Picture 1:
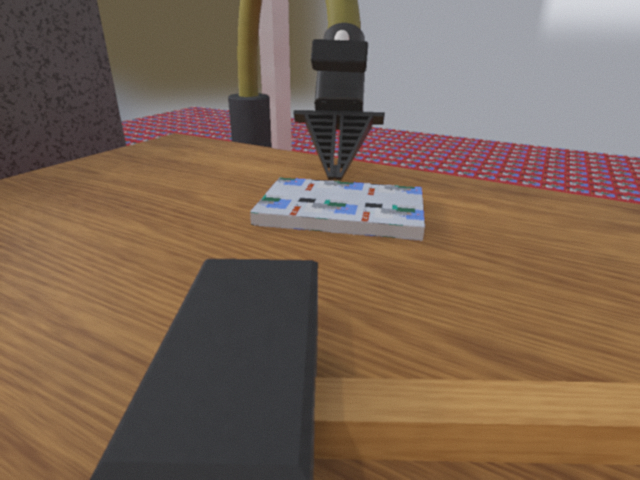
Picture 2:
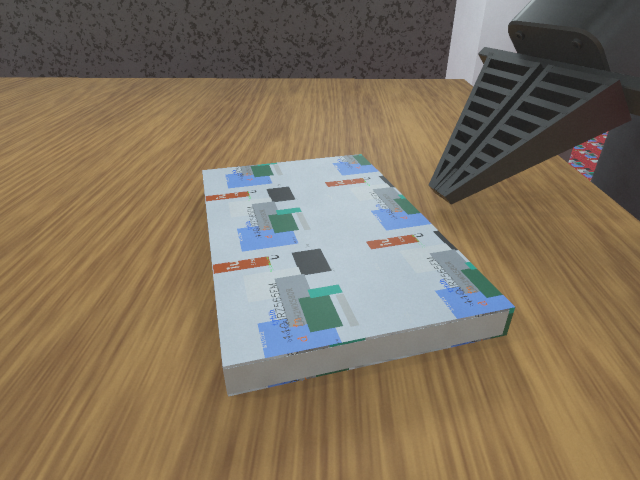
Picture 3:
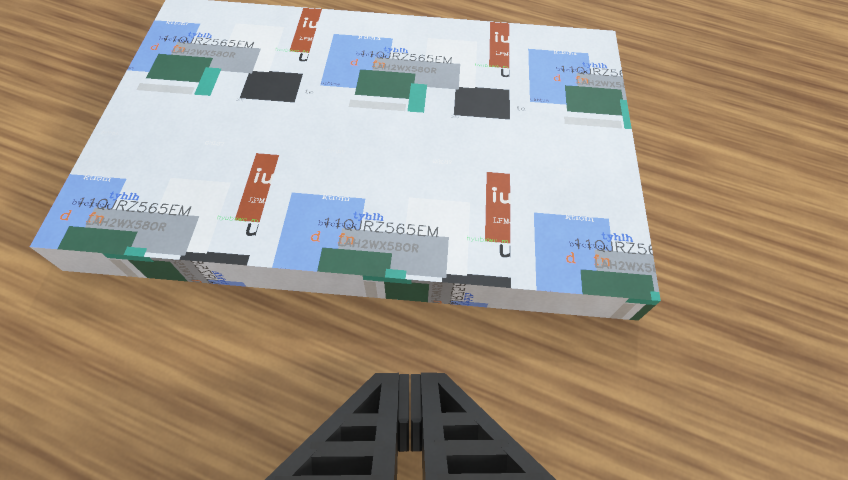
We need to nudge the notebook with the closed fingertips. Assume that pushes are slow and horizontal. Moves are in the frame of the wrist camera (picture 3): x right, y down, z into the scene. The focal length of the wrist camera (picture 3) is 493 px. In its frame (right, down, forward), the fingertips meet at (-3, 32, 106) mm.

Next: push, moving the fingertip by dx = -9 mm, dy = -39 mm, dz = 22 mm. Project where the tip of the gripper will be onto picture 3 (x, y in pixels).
(377, 212)

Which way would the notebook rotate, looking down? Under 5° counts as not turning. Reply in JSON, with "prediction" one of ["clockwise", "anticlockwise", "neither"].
{"prediction": "neither"}
